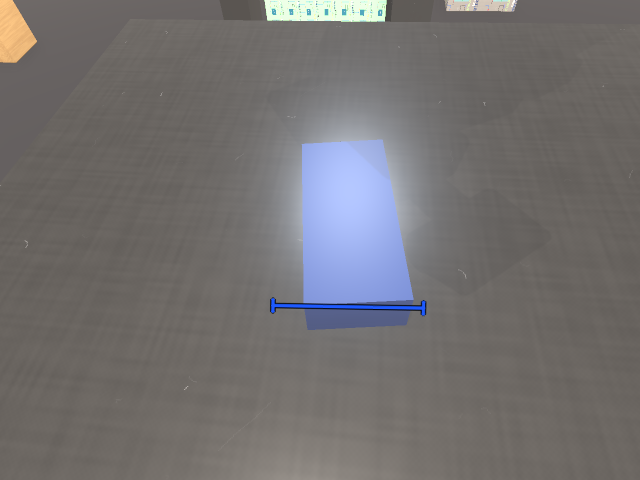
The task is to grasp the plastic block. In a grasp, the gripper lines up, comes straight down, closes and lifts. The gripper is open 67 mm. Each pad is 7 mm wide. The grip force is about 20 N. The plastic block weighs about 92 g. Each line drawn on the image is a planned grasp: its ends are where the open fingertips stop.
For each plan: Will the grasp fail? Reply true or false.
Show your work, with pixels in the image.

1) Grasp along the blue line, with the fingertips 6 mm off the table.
Open fingertips: (272, 305) and (423, 308)
Way in: clear.
The fingers overlap it by 17 mm from their tips.
Width at the pads: 43 mm
Once gripped, the pads press on it head-on.
Weight: about 92 g
Center of mass: (348, 225), 42 mm horizontally from the middle of where it's gripped
The pads can hold that.
Answer: false
